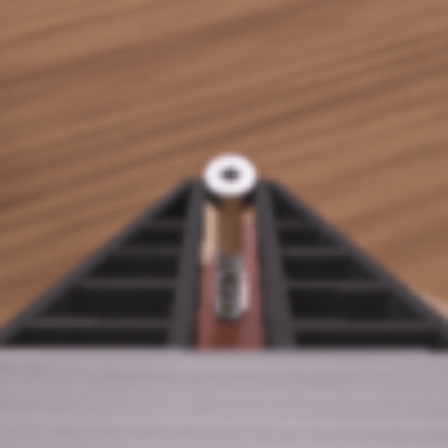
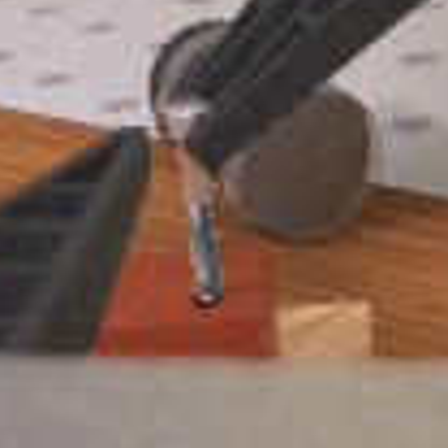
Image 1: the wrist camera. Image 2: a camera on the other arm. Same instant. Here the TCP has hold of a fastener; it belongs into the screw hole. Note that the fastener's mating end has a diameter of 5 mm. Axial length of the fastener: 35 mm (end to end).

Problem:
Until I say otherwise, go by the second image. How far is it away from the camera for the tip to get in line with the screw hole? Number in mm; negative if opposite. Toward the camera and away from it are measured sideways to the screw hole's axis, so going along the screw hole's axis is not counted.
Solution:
-0.4
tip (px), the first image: (229, 309)
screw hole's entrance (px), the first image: (228, 308)
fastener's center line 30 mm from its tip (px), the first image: (230, 196)
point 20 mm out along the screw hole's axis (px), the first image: (229, 236)
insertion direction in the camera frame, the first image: [0.00, 0.71, 0.71]
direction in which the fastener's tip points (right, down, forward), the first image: [0.00, 0.71, 0.71]
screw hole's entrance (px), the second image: (206, 299)
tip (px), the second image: (210, 292)
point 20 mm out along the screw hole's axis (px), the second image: (193, 194)
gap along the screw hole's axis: 1.0 mm
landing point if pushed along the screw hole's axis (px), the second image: (210, 297)
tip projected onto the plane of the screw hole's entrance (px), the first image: (229, 312)
